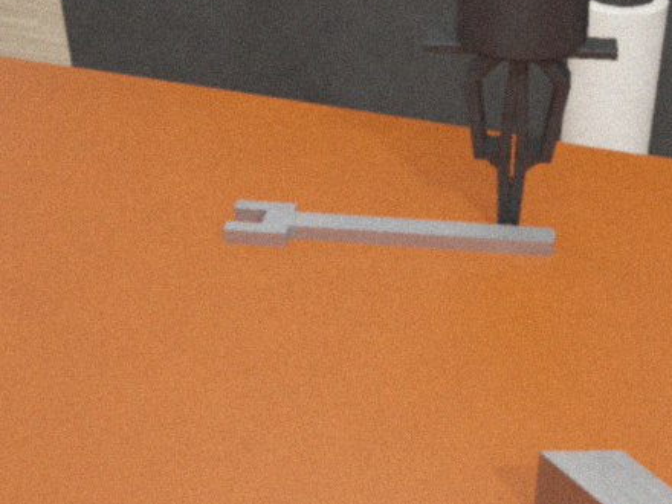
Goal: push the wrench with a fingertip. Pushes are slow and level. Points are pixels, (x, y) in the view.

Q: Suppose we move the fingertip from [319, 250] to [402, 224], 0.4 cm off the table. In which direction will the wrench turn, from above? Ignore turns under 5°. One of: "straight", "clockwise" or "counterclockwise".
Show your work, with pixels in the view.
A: In the view, it goes mostly right.
The center of mass is at [375, 230].
The push's line passes through the center of mass.
Pushing right, through the center of mass, slides it with almost no turn.
Answer: straight
